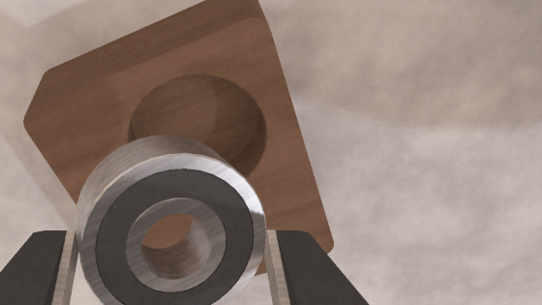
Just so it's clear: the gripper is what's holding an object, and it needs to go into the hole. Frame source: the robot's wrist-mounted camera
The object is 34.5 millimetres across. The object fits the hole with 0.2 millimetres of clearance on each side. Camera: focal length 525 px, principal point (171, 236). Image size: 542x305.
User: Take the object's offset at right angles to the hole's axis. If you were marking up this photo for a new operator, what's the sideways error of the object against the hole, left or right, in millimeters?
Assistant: Left, 8.4 mm
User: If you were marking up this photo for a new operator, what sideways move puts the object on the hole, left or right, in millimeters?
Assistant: Right, 8.4 mm
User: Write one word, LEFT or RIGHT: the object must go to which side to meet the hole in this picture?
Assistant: RIGHT
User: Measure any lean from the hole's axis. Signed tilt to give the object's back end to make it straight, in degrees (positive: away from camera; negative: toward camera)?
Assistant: +15°
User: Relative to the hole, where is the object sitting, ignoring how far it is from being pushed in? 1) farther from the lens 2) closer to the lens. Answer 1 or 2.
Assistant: 2
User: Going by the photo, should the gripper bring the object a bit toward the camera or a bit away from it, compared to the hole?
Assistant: A bit away from the camera, 1.5 mm.
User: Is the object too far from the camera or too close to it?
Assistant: Too close to the camera, by 1.5 mm.
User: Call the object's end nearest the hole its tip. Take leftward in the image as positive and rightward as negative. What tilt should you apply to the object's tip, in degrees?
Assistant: -13°
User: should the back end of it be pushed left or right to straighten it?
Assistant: left
